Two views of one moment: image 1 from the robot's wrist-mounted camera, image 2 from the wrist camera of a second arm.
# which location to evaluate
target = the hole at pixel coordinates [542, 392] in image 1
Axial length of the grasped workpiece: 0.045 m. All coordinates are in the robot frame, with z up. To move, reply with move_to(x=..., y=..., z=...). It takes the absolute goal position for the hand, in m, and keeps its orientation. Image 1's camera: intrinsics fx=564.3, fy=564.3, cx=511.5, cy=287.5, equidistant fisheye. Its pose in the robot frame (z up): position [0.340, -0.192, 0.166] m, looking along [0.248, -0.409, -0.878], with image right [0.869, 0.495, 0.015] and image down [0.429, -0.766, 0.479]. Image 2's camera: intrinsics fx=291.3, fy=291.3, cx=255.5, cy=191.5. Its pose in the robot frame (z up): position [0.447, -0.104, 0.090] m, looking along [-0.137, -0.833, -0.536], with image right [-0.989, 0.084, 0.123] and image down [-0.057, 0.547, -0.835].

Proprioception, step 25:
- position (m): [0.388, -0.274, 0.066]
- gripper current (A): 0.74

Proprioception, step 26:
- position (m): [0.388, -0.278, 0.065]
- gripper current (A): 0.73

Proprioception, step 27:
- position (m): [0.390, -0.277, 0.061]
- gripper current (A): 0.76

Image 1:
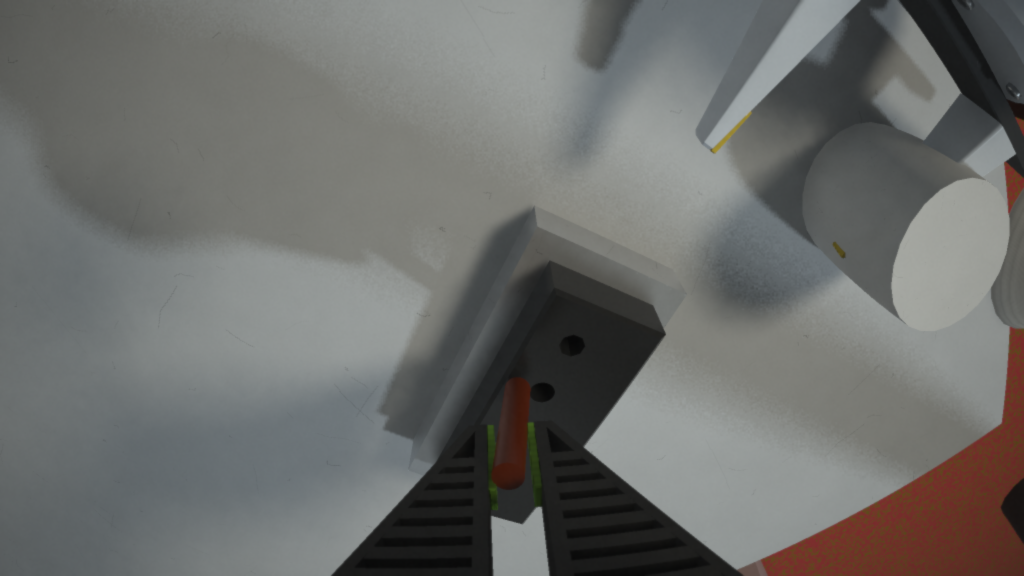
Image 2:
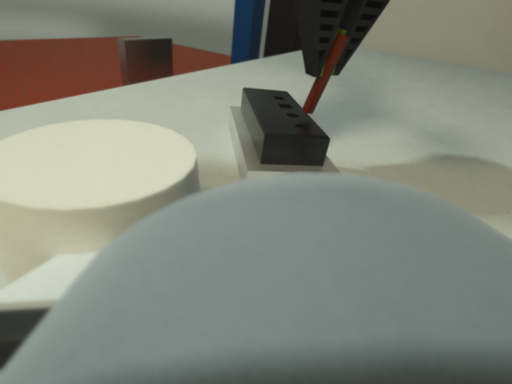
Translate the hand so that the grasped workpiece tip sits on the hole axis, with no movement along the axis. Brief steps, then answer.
Now at [0.390, -0.277, 0.061]
Move by [0.009, 0.000, 0.000]
x: 0.390 + 0.009 = 0.399
y: -0.277 + 0.000 = -0.277
z: 0.061 + 0.000 = 0.061
Final answer: move_to(x=0.399, y=-0.277, z=0.061)
